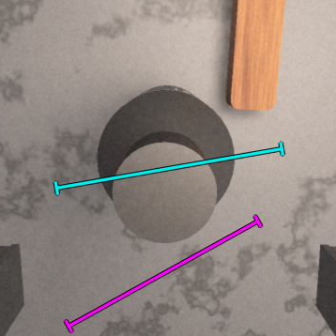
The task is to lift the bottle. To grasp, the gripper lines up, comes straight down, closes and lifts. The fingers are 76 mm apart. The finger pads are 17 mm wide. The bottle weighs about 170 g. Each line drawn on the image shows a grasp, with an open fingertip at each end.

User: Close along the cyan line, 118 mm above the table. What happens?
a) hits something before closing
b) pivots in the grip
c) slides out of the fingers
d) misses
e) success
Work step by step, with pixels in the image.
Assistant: Open fingertips: [56, 188] and [281, 148]
Way in: clear.
The fingers overlap it by 27 mm from their tips.
Width at the pads: 30 mm
Once gripped, the pads press on it about 30° from head-on.
Weight: about 170 g
Center of mass: [166, 143], 1 mm horizontally from the middle of where it's gripped
The pads can hold that.
Answer: e
